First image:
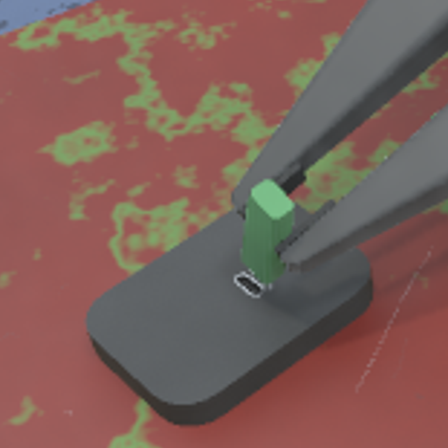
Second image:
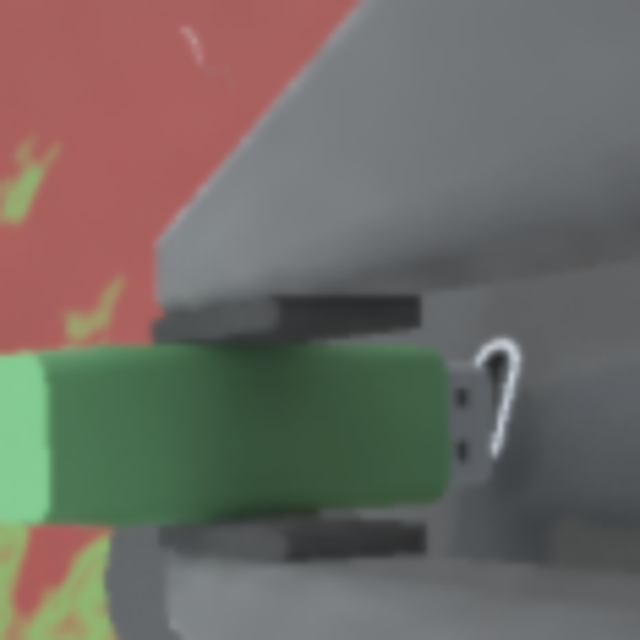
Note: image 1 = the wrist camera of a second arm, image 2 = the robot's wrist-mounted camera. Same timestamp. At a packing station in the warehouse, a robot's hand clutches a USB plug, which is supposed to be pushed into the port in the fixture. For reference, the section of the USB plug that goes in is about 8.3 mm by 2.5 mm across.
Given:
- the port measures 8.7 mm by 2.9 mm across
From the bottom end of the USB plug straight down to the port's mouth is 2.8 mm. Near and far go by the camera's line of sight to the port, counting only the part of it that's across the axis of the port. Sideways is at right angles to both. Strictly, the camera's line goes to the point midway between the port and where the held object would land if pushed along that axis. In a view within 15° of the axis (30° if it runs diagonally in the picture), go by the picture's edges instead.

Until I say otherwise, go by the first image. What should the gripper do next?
Tilt the USB plug's back end 9° left and 19° farther from the camera, pivoting on its tip. Move the USB plug 3.2 mm left and 1.2 mm farther from the camera. Then slide it straight in.
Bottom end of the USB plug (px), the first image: (260, 277)
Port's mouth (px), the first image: (249, 285)
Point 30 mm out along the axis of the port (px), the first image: (229, 198)
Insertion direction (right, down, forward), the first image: [0.08, 0.65, 0.75]
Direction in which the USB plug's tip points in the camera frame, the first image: [-0.16, 0.41, 0.90]
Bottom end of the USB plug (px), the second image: (480, 423)
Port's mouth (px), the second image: (487, 404)
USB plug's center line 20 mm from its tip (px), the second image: (270, 430)
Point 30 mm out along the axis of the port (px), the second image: (193, 232)
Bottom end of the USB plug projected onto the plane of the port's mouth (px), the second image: (504, 437)
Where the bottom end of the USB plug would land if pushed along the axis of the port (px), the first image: (262, 285)

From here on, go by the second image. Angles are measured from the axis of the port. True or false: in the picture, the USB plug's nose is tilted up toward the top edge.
True

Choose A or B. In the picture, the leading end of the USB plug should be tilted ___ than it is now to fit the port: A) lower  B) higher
A
